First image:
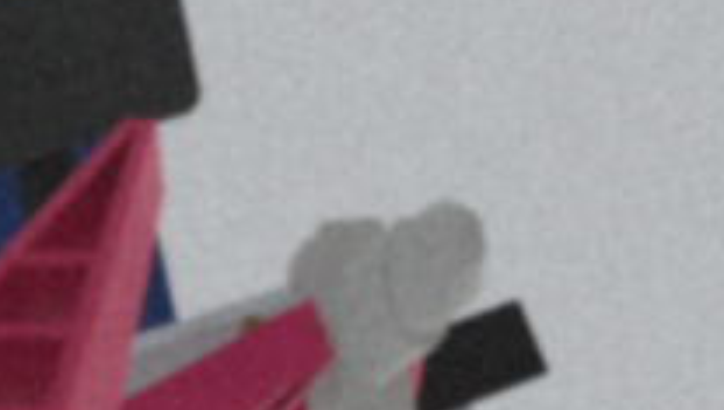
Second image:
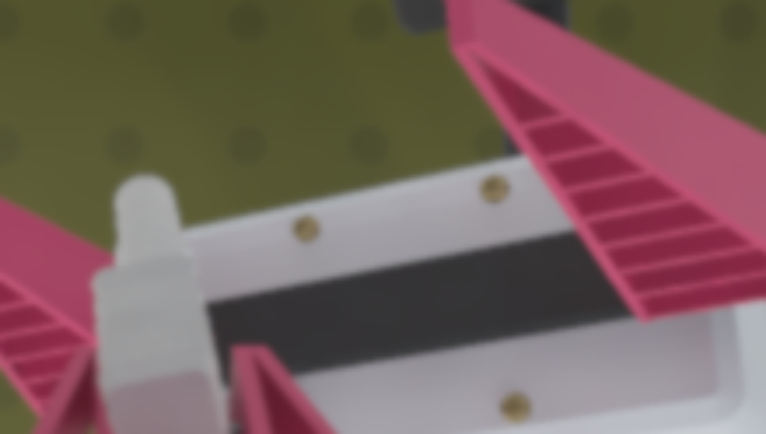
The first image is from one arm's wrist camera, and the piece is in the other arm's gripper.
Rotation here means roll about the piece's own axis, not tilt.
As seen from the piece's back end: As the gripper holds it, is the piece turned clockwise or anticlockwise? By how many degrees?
anticlockwise, 13.5 degrees
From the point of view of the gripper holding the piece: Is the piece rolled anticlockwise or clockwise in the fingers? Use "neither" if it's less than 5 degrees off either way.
anticlockwise
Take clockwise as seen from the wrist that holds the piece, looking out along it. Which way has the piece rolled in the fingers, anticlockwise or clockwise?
anticlockwise
